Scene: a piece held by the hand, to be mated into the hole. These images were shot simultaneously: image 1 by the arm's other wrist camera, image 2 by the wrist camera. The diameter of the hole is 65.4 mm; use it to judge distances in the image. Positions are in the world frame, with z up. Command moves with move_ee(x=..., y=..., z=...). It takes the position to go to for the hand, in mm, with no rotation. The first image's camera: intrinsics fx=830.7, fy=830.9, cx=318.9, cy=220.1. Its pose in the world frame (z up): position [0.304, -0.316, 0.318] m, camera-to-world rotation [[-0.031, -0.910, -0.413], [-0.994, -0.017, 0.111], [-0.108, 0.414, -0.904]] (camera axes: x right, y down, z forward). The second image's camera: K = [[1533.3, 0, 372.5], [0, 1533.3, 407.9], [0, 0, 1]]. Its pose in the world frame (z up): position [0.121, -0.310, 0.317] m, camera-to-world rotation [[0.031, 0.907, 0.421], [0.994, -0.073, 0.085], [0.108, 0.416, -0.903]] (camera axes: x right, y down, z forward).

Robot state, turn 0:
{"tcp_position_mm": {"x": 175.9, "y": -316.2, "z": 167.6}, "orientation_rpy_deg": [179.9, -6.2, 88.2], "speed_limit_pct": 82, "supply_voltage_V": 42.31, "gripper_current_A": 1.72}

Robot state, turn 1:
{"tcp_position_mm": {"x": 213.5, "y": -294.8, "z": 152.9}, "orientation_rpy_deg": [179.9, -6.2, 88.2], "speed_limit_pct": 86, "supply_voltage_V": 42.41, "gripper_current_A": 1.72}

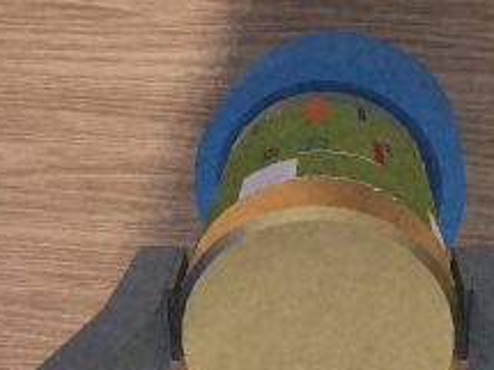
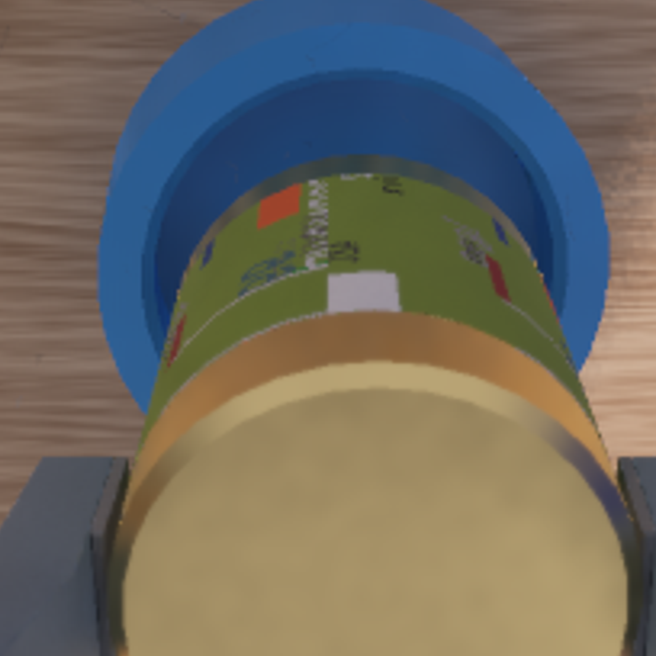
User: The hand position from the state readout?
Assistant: {"x": 213.5, "y": -294.8, "z": 152.9}

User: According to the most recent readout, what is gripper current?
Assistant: 1.72 A

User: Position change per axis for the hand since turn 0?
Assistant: {"x": 37.6, "y": 21.4, "z": -14.7}

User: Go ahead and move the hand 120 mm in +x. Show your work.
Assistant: Now at {"x": 213.5, "y": -294.8, "z": 152.9}
Move by {"x": 120.0, "y": 0.0, "z": 0.0}
x: 213.5 + 120.0 = 333.5
y: -294.8 + 0.0 = -294.8
z: 152.9 + 0.0 = 152.9
Answer: move_ee(x=333.5, y=-294.8, z=152.9)
